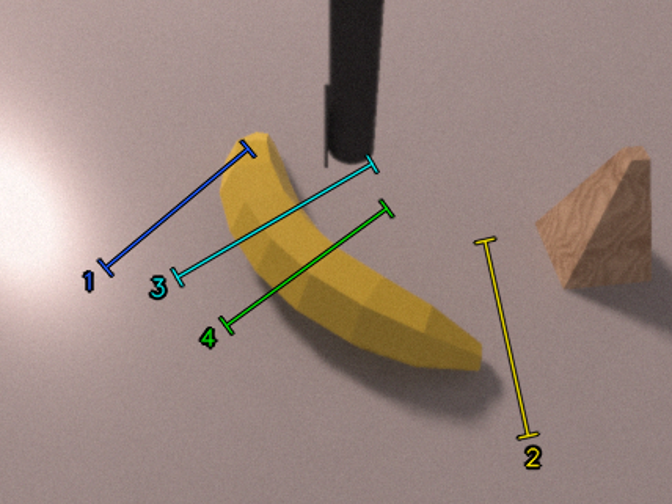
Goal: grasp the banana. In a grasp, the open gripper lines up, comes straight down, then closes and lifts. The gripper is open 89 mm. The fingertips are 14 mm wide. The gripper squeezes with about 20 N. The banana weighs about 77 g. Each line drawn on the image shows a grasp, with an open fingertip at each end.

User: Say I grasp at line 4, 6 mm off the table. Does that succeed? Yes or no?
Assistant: Yes
